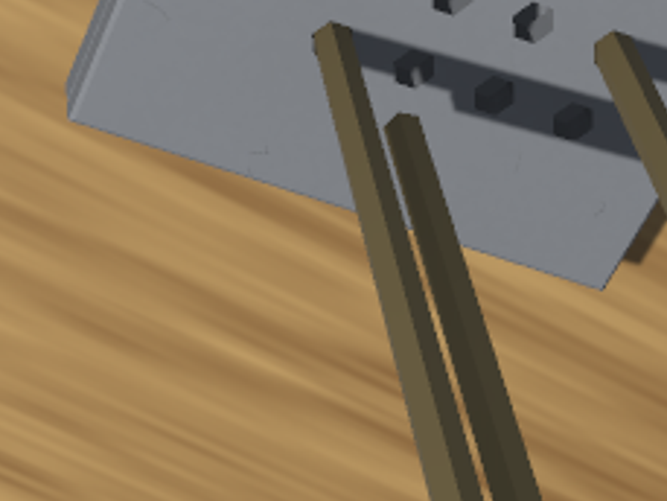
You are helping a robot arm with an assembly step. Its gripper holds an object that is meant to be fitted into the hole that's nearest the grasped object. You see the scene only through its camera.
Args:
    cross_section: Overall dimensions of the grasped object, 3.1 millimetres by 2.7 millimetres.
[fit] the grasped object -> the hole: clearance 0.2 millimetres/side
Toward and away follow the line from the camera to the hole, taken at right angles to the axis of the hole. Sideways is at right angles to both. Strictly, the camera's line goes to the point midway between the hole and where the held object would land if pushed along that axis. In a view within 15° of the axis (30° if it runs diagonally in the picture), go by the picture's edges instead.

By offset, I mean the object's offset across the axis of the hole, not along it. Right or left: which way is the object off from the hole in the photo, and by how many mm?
Left, 2 mm

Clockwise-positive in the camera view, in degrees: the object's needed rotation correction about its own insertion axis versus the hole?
10°

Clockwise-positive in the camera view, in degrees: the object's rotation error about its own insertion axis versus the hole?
-10°
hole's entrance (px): (414, 68)
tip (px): (402, 129)
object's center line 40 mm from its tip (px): (500, 448)
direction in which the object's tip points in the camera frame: [0.00, -0.64, 0.77]
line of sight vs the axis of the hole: 28 degrees
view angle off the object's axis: 29 degrees
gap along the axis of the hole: 0.9 cm
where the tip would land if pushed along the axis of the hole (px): (385, 74)
